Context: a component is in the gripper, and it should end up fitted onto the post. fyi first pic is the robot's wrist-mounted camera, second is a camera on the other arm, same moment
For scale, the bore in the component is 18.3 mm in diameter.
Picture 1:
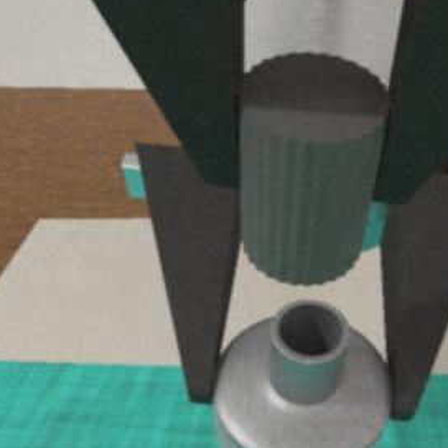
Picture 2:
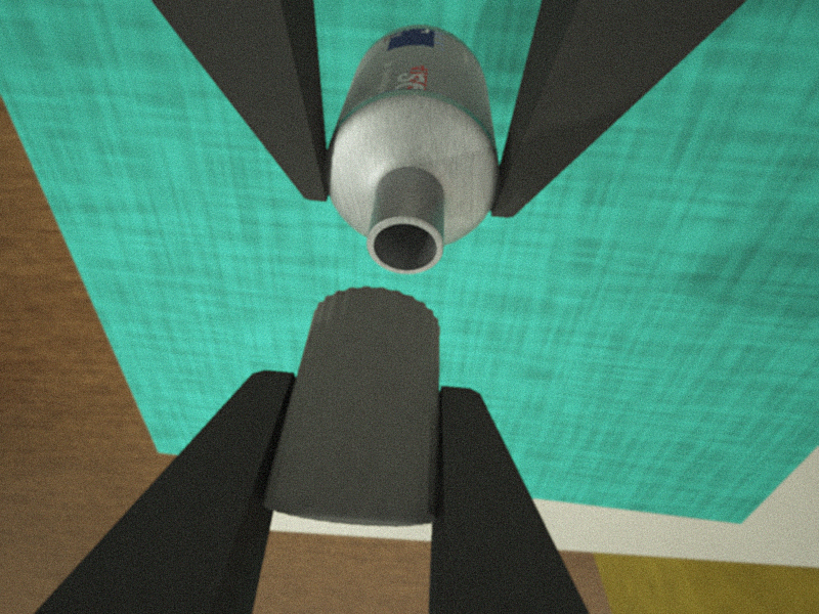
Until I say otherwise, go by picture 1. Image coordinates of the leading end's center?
[302, 240]
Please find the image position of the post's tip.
[310, 329]
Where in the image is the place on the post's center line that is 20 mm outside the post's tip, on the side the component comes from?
[318, 267]
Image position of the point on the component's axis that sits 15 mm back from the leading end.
[307, 176]
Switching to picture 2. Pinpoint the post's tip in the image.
[405, 248]
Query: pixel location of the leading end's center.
[376, 327]
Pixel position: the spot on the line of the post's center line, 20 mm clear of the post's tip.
[398, 320]
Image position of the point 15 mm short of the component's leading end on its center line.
[365, 406]
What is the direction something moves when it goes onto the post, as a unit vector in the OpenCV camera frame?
[0.06, -0.79, 0.61]
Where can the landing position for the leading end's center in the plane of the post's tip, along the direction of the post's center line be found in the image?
[389, 237]
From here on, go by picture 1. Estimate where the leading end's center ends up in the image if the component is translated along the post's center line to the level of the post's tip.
[295, 317]
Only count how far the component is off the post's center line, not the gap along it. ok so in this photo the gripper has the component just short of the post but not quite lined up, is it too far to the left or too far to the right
too far to the left
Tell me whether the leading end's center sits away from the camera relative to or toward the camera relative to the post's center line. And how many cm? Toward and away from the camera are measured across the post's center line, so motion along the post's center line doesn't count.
Away, 0.3 cm
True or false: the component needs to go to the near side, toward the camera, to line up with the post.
True
